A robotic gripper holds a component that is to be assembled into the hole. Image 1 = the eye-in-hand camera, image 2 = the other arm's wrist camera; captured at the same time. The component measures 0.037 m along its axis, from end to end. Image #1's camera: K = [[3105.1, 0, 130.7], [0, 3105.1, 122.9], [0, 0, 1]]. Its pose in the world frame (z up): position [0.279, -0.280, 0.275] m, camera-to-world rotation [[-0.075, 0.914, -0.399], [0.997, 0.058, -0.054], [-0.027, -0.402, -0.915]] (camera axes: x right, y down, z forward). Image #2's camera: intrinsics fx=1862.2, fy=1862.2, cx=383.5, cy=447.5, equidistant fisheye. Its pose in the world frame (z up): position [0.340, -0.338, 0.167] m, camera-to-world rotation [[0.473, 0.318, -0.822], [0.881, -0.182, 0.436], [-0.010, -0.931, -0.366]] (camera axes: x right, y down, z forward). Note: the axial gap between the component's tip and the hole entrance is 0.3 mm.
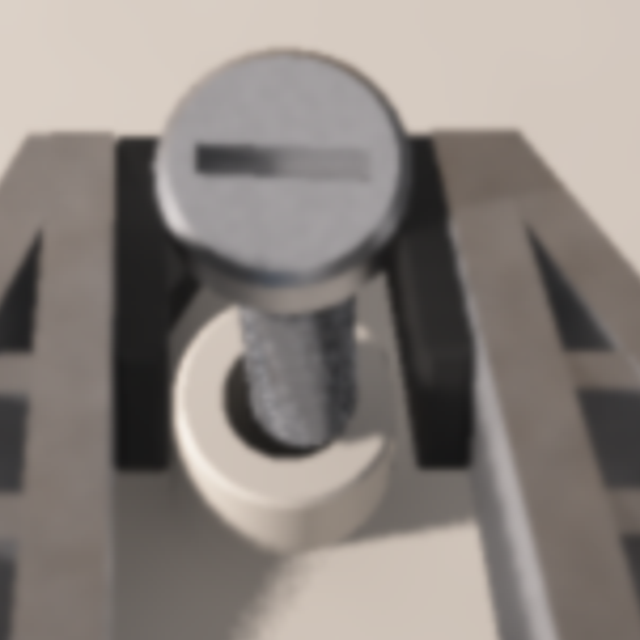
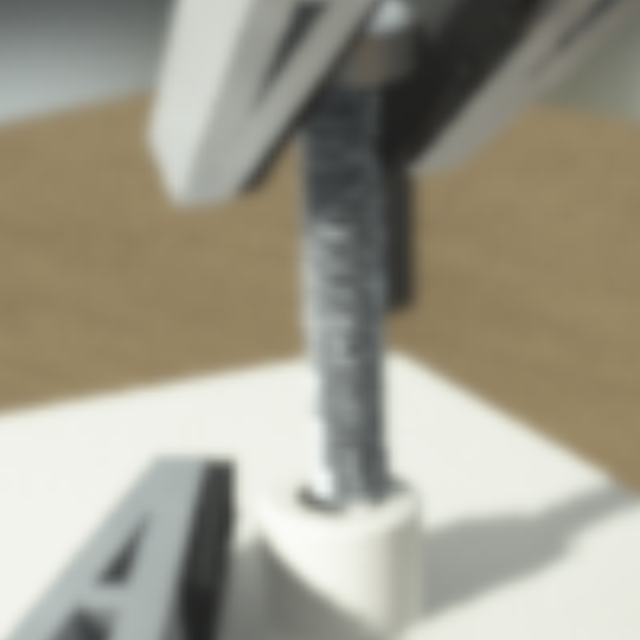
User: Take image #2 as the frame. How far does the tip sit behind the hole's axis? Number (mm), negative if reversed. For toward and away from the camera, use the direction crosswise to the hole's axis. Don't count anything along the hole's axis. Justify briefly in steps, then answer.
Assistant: Image #2: tip at [352, 489], hole at [341, 495]
Image #1: tip at [305, 396], hole at [287, 397]
Let g be the gap along the axis, d the offset away from image #2's camera, and s the offset to the right in image #2
s ≈ 0.9 mm
In image #2 it looks 0.5 mm out along the axis: 0.92 g + 0.39 d = 0.5
In image #1 it looks 0.1 mm out along the axis: 0.32 g + 0.85 d - 0.42 s = 0.1
Solving: g = 0.4 mm, d = 0.4 mm
Answer: 0.4
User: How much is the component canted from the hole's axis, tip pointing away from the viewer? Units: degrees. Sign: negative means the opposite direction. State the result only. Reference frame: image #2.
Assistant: 4
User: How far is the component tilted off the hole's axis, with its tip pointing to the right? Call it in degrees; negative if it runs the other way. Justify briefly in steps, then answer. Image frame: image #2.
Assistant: Tip at [352, 489]
30 mm back along its center line: [335, 105]
If it were straight, that would be at [345, 99]
The difference has a component of 10.3 px to the left
At about 14.17 px/mm, that's 10.3 / 14.17 = 0.7 mm
Its back end leans asin(0.7 / 30) = 1° that way, so its tip points to the right
Answer: 1
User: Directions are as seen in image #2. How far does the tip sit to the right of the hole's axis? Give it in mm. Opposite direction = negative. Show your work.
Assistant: Tip at [352, 489], hole at [341, 495]
Gap along the axis ≈ 0.3 mm
Pushed straight in, it lands at [352, 493]
Its miss has a component of 11.6 px to the right
Scale that way ≈ 13.15 px/mm
Offset = 11.6 / 13.15 = 0.9 mm
Answer: 0.9
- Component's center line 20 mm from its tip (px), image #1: [294, 282]
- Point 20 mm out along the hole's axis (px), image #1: [295, 267]
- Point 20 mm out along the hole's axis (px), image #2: [336, 240]
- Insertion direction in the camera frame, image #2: [0.01, 0.93, 0.37]
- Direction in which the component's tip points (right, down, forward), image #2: [0.03, 0.91, 0.42]
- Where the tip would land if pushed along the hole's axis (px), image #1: [305, 398]
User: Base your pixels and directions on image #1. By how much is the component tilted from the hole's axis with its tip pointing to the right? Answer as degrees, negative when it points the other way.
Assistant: 3
